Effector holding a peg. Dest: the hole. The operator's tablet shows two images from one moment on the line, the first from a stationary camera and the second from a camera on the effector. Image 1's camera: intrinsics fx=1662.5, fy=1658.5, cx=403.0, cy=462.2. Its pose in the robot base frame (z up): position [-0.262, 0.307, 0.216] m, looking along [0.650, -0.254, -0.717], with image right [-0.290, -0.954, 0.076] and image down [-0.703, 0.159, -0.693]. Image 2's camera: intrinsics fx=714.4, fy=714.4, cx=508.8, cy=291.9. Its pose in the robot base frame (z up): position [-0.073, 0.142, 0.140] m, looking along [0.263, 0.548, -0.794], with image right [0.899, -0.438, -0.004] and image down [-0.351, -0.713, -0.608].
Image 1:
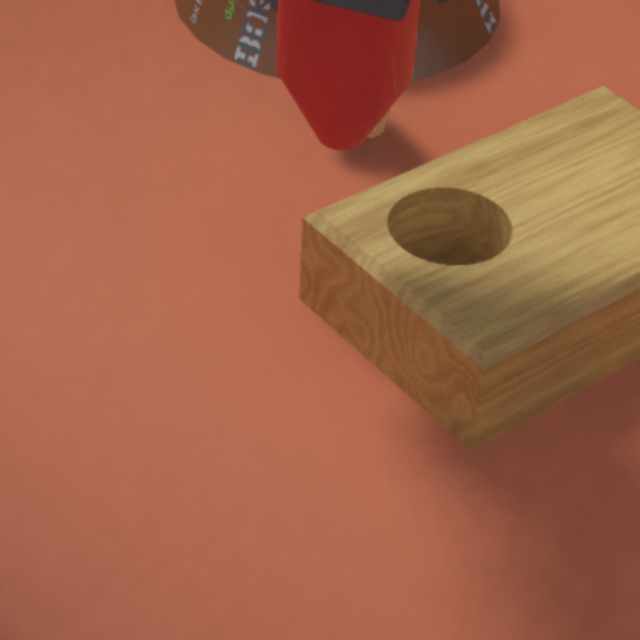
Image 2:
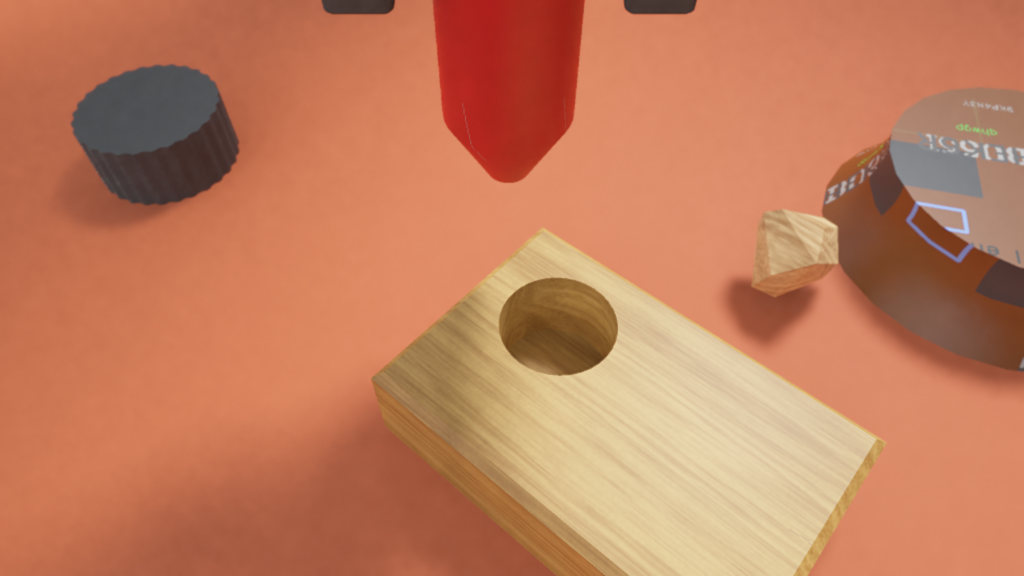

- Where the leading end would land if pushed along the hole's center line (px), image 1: (334, 240)
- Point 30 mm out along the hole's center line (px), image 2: (567, 221)

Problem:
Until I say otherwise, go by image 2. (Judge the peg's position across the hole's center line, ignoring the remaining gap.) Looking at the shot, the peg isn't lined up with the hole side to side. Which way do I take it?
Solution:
Right

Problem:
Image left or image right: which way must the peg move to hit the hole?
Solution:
Image right
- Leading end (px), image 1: (340, 136)
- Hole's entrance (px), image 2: (558, 324)
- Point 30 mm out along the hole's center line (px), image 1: (466, 90)
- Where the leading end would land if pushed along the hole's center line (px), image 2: (508, 247)
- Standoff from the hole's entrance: 23.0 mm
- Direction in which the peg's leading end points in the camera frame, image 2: [0.00, 0.61, 0.79]
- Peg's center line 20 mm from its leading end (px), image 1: (346, 36)

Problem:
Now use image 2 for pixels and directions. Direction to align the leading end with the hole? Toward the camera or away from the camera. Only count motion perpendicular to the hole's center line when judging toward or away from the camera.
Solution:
Toward
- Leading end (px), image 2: (508, 168)
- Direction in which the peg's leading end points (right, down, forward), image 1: [-0.08, 0.70, 0.71]

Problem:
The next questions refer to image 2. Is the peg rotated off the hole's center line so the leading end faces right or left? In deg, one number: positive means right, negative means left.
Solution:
0

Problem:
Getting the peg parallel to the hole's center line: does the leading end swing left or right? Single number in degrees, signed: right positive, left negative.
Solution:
0
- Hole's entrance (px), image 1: (450, 225)
